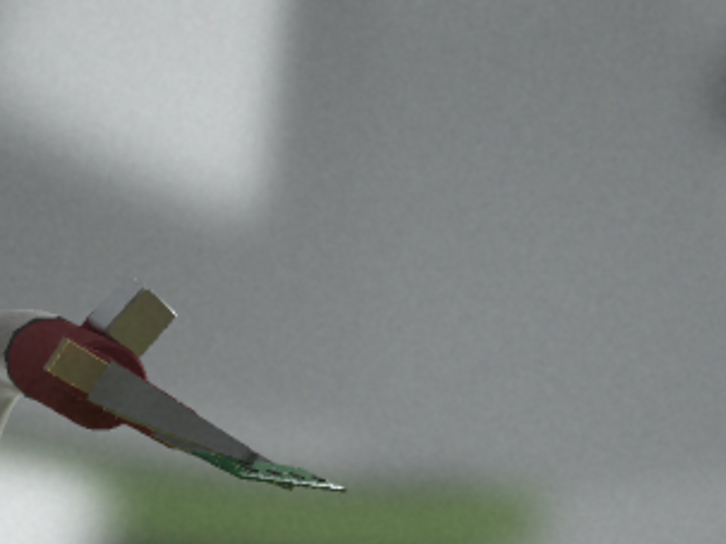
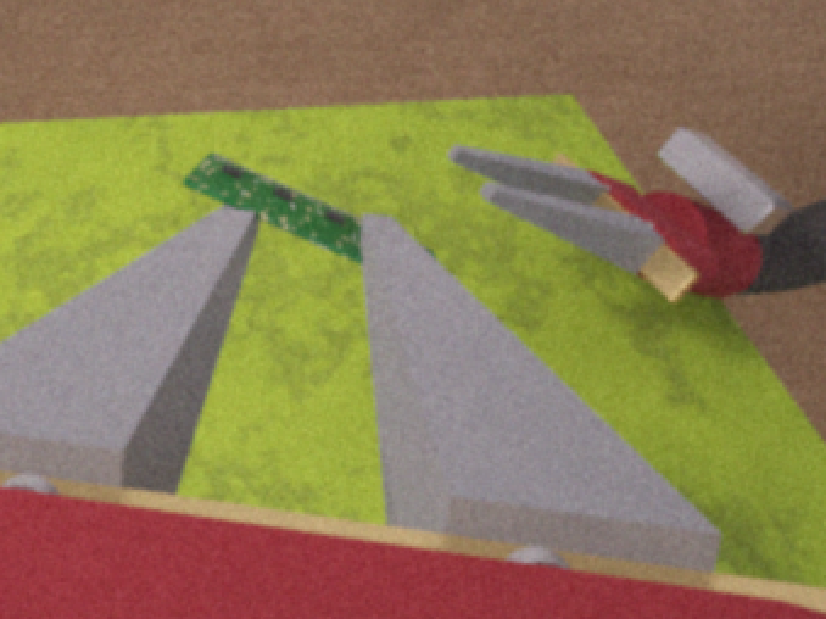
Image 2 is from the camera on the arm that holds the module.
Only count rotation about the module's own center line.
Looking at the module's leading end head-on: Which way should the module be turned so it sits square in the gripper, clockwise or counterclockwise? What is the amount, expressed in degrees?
18° clockwise
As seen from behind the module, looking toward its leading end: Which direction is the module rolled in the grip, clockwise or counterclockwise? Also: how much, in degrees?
18° clockwise
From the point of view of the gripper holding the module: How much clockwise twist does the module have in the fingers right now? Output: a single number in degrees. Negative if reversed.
18
